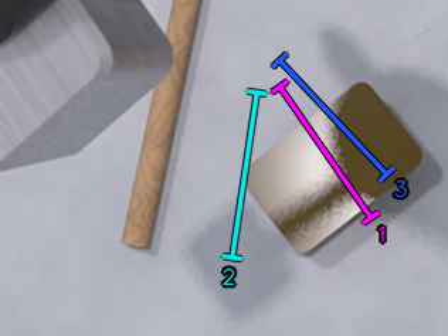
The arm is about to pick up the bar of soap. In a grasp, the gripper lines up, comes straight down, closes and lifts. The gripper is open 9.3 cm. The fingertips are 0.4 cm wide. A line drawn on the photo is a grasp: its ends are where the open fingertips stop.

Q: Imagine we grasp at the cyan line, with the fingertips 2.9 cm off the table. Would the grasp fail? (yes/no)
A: yes
